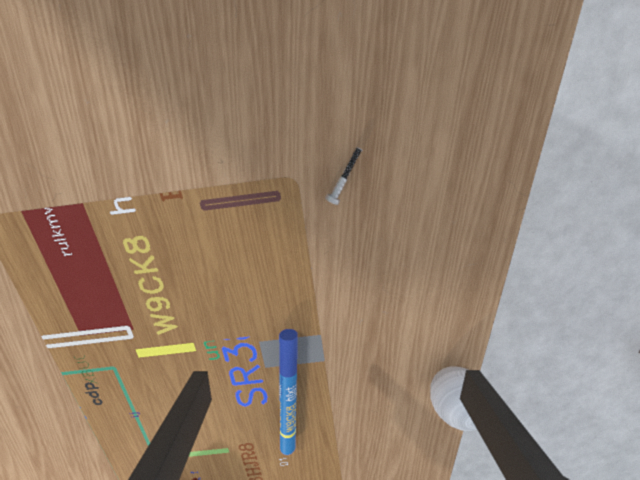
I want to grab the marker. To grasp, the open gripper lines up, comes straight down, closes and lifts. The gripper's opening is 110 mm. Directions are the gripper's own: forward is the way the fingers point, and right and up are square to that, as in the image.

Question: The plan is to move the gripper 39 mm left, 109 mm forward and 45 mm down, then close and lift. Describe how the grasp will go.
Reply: The fingers miss it, and close on air.

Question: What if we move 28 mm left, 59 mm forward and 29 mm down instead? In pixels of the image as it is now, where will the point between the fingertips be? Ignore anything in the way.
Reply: [288, 346]

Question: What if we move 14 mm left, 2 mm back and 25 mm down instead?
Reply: [305, 432]

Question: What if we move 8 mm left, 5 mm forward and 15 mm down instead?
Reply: [318, 402]

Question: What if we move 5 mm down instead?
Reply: [336, 394]

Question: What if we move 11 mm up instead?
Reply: [338, 364]

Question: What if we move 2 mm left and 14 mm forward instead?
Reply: [332, 362]

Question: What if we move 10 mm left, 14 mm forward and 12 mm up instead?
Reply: [314, 341]
